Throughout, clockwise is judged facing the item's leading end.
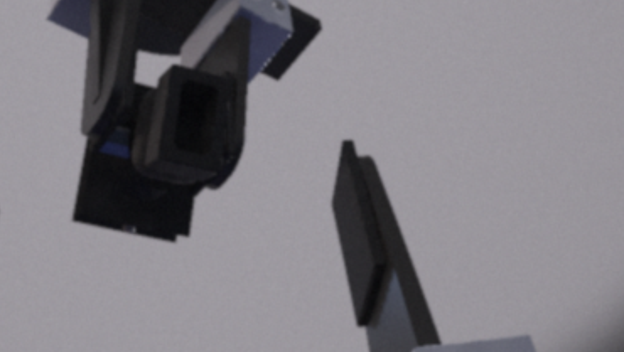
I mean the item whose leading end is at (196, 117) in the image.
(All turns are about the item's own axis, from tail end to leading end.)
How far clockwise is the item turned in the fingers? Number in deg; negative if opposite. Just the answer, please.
-8
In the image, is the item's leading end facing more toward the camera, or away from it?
Toward
